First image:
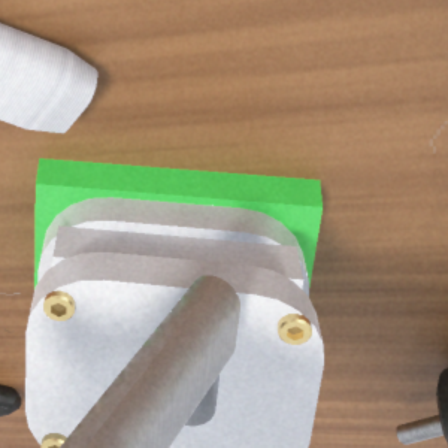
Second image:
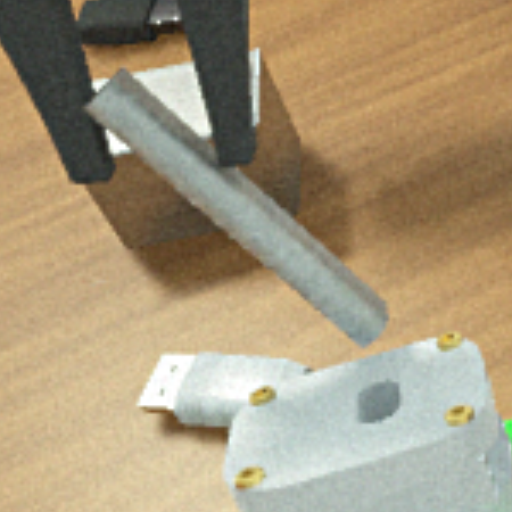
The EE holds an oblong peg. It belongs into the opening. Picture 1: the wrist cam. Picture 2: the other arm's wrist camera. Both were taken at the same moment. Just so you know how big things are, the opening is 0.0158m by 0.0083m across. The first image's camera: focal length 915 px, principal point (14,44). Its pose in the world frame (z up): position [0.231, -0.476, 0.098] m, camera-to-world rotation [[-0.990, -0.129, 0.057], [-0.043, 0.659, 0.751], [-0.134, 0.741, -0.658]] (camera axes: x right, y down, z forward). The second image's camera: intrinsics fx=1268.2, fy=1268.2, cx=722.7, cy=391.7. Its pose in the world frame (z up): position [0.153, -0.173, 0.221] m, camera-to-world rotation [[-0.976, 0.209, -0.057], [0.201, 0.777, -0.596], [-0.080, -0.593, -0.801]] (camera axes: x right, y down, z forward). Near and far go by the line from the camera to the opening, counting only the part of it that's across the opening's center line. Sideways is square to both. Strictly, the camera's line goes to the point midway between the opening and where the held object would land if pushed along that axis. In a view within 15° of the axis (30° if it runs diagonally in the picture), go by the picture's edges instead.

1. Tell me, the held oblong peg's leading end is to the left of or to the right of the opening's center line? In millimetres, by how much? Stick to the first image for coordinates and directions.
right, 4.0 mm
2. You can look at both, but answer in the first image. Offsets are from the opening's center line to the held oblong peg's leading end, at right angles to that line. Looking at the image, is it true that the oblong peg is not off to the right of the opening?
No
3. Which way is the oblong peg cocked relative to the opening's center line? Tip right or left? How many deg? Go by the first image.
right, 27 degrees
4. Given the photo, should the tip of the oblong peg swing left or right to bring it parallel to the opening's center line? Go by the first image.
left
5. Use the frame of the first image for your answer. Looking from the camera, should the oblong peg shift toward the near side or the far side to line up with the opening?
Far side
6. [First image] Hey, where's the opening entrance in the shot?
(192,390)
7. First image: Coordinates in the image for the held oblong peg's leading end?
(213,317)
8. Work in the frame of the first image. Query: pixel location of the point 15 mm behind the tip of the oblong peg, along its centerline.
(168,378)
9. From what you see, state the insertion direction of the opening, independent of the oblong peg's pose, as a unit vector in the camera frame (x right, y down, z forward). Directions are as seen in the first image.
[0.15, -0.41, 0.90]
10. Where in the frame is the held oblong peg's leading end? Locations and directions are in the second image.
(373,324)
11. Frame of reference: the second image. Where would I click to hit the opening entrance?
(378,401)
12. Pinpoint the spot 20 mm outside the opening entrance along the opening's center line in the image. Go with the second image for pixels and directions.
(341,307)
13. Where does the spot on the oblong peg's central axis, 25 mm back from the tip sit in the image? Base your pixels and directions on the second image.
(275,238)
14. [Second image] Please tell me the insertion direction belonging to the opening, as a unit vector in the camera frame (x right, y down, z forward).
[0.19, 0.85, 0.50]
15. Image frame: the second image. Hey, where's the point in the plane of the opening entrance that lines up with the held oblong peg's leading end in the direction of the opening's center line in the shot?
(384,352)
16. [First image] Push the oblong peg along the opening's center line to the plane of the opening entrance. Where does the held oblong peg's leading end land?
(211,290)
